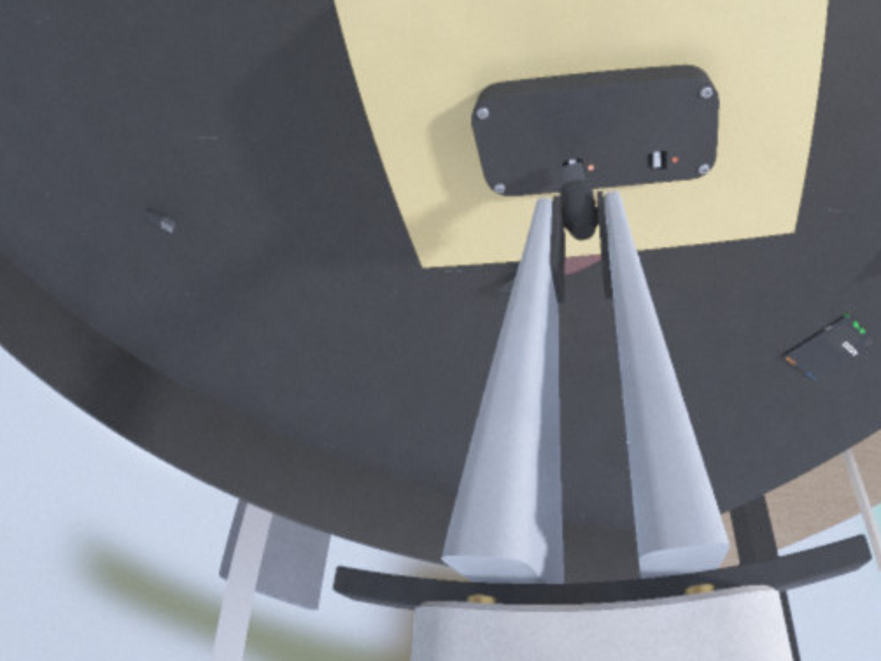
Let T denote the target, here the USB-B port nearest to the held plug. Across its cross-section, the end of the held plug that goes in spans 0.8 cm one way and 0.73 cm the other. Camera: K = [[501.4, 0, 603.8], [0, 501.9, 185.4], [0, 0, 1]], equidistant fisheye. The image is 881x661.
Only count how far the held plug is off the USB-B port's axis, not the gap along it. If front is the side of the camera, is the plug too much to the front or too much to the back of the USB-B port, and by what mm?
Too much to the front, 3.6 mm.

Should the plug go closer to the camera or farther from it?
Farther

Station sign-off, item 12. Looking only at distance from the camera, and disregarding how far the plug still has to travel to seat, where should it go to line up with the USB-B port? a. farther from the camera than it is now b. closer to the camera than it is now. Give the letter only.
a

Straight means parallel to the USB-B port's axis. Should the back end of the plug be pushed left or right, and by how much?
Left, 5°

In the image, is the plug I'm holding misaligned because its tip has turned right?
No

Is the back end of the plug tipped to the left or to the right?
right
